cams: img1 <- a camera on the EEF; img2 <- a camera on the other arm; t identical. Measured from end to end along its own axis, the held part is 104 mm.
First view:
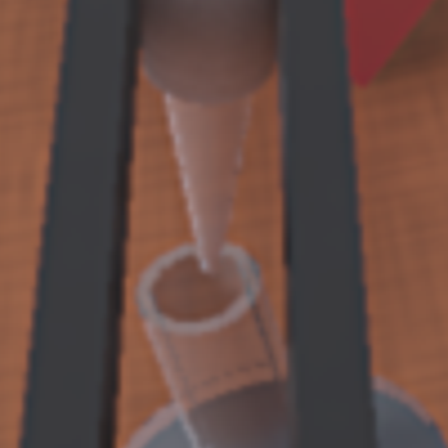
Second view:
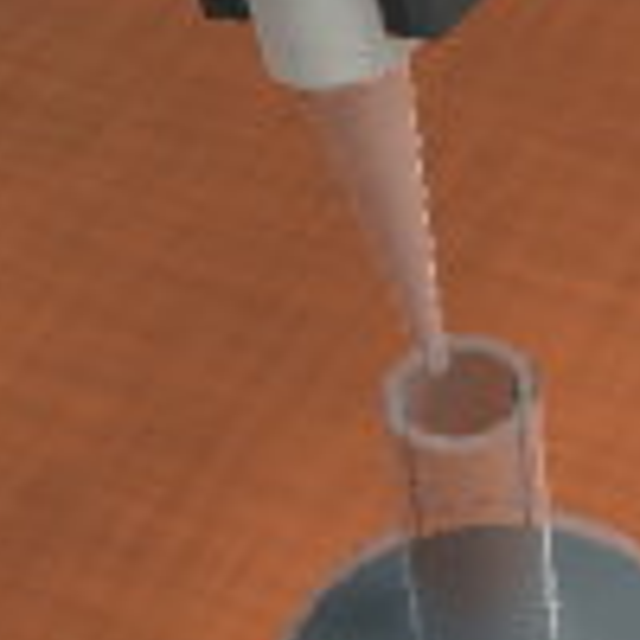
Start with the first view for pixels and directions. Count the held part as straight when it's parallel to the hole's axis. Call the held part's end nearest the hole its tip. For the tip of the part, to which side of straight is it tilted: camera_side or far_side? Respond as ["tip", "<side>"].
["tip", "far_side"]
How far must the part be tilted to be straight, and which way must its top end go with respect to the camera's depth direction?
8 degrees, top end away from the camera
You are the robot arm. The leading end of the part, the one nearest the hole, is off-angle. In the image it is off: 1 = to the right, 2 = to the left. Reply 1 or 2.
2
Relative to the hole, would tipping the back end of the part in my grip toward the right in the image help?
No
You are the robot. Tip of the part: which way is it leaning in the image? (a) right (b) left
b
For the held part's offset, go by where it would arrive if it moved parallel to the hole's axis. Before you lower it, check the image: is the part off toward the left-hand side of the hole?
No
